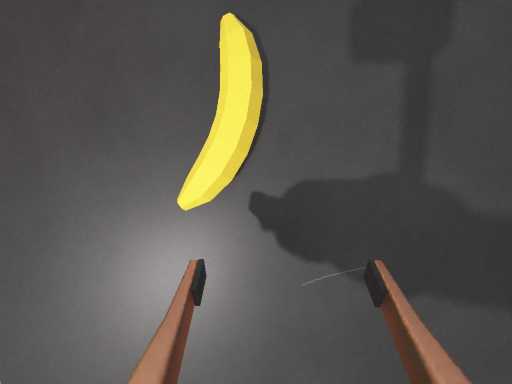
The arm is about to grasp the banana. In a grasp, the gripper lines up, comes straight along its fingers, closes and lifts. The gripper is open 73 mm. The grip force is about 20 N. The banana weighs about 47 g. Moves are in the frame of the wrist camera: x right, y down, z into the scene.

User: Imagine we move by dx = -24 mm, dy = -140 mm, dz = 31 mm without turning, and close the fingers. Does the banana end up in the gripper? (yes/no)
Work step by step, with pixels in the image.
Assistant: Open fingertips: (173, 8) and (300, 6)
Their height above the table: 27 mm
Way in: clear.
Between the pads: nothing. They close 8 mm to the side of it.
Answer: no

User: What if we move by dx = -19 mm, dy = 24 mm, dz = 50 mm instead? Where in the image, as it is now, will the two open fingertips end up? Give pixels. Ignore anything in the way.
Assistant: (189, 282) and (303, 283)

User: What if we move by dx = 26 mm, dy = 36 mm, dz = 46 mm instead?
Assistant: (259, 304) and (376, 305)

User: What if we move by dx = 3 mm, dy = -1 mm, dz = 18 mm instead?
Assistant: (217, 255) and (357, 256)

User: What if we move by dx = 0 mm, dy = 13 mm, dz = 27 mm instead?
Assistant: (214, 277) and (345, 278)
